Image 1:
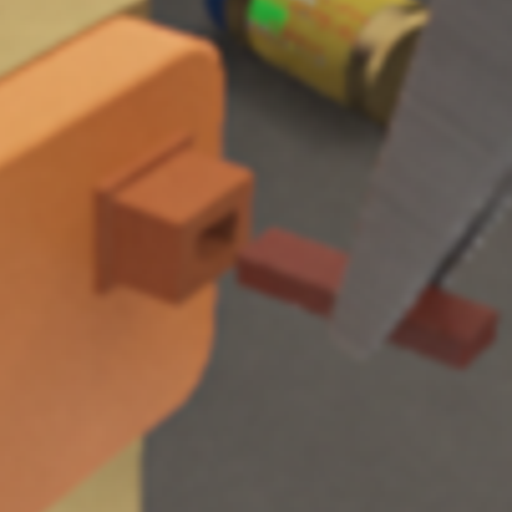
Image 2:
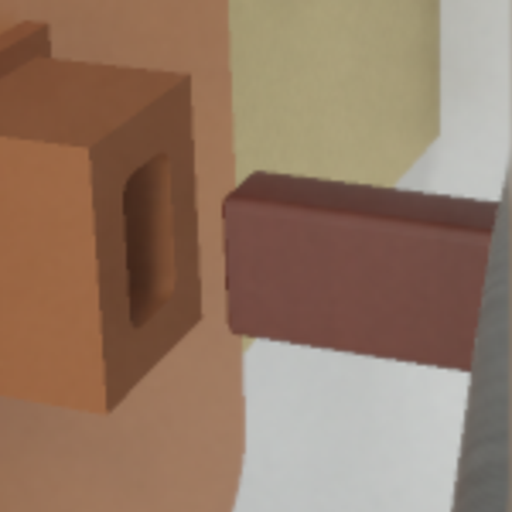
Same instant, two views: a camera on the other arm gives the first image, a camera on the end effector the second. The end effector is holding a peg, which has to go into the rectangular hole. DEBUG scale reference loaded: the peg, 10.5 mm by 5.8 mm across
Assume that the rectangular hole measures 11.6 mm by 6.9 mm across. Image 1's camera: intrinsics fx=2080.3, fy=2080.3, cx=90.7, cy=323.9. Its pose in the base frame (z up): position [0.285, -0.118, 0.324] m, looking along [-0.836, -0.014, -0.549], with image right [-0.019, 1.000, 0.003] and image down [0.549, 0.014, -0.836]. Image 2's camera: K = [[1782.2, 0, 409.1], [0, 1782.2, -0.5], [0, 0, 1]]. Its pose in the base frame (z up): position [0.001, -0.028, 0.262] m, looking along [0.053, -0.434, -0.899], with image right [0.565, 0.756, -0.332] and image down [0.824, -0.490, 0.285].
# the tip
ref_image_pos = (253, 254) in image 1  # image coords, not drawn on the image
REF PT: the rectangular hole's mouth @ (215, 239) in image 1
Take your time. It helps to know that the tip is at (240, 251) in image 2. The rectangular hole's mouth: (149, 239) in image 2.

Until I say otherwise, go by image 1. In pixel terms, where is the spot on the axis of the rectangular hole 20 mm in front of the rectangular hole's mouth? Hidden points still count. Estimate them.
(327, 282)

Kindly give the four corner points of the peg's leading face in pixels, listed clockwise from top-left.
(235, 252), (273, 224), (271, 256), (233, 285)

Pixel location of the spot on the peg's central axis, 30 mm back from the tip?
(427, 320)

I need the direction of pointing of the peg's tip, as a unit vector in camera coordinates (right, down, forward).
[-0.80, -0.33, 0.50]

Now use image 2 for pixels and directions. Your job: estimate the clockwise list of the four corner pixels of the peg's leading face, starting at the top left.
(219, 197), (254, 165), (260, 301), (226, 338)

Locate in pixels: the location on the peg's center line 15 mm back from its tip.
(447, 281)

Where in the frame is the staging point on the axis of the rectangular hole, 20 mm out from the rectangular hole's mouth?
(419, 279)

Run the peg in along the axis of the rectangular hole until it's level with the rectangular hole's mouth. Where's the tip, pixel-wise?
(151, 238)

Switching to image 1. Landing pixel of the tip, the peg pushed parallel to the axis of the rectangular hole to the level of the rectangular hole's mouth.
(215, 240)
